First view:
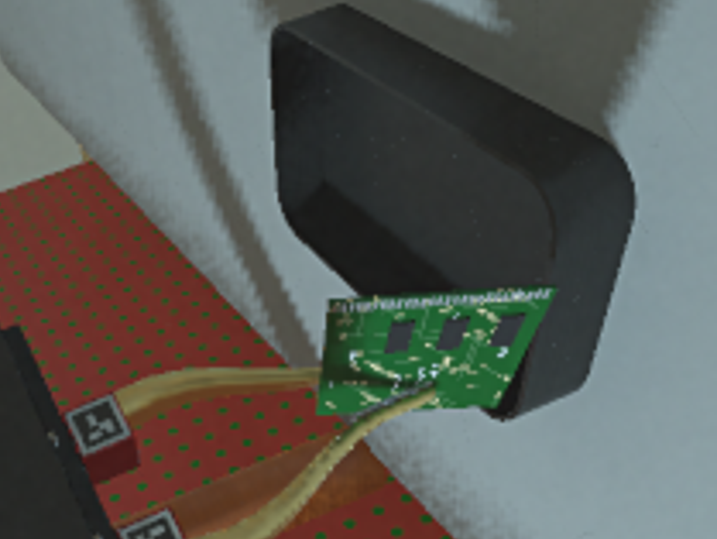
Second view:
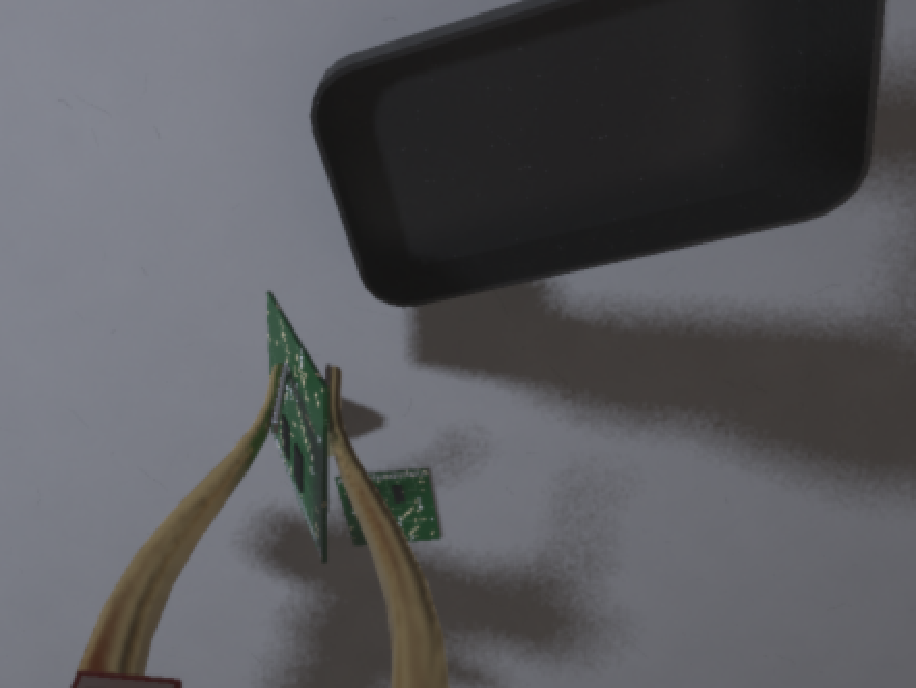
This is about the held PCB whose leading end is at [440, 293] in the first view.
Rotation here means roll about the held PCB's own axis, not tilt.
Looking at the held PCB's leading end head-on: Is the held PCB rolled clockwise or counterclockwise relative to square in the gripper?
Clockwise
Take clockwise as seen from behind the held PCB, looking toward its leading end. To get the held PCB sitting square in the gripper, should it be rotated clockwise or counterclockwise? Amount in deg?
Clockwise, 24.6°
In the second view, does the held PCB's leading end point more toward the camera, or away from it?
Away
